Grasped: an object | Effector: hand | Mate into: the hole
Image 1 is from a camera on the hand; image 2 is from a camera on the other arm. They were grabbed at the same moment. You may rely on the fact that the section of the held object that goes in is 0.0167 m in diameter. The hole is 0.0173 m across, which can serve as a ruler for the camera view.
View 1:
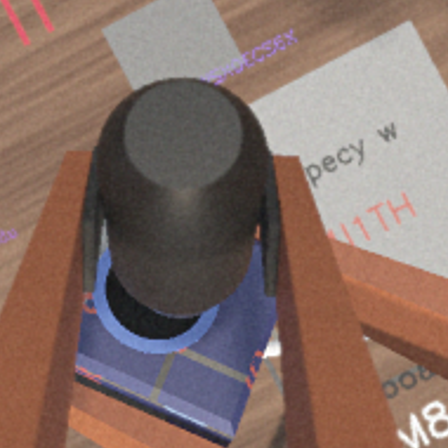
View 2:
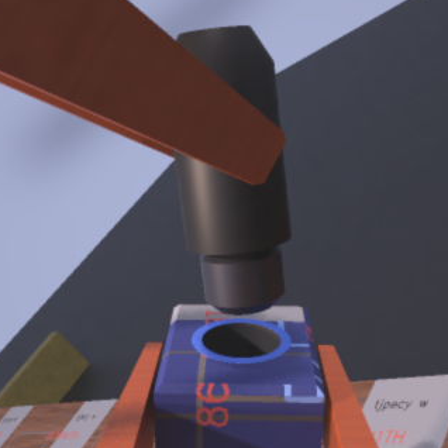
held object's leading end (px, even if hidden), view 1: [180, 269]
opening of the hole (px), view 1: [156, 288]
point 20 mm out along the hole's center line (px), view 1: [173, 241]
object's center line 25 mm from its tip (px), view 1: [181, 218]
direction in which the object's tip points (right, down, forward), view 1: [-0.01, 0.51, 0.86]
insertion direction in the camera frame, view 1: [-0.15, 0.57, 0.81]
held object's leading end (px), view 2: [246, 305]
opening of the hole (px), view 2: [241, 339]
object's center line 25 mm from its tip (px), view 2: [232, 188]
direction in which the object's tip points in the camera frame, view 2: [0.11, 0.97, 0.22]
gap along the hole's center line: 9 mm
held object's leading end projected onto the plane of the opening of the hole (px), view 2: [245, 344]
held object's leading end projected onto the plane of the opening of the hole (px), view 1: [172, 289]

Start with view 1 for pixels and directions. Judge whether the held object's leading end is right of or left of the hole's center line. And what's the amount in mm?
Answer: 3 mm right

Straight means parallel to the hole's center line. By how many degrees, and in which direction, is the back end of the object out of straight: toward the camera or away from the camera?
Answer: 7°, toward the camera

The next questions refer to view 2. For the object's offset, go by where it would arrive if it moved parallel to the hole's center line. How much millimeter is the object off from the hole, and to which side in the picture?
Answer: 1 mm to the right

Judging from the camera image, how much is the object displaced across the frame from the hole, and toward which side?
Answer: 1 mm toward the right

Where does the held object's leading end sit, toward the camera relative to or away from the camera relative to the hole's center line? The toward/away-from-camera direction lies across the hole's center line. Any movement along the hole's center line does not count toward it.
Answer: toward

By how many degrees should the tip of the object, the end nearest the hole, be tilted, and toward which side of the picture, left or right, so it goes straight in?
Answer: 7° to the left
